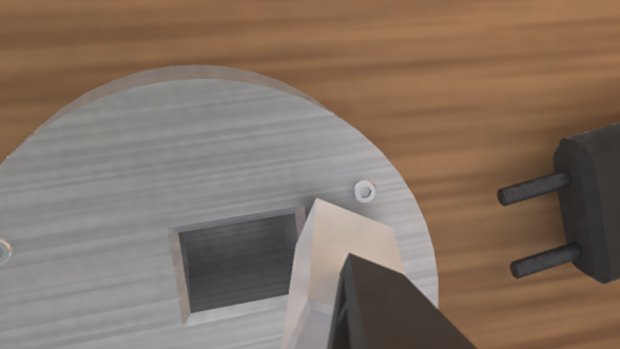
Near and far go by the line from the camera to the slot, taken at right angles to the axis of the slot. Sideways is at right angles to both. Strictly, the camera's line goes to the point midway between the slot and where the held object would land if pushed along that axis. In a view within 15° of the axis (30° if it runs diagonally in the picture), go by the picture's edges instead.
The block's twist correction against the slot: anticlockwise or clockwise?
The twist correction is anticlockwise.
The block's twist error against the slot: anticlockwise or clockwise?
The twist error is clockwise.
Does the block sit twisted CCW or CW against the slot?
It sits twisted 29° CW.
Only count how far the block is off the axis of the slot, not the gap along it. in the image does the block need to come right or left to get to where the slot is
left
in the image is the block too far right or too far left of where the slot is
too far right
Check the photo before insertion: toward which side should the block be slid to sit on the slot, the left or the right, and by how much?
The left, 19 mm
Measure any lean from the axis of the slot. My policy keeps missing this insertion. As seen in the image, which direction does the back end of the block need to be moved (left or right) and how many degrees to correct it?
Right, 11 degrees
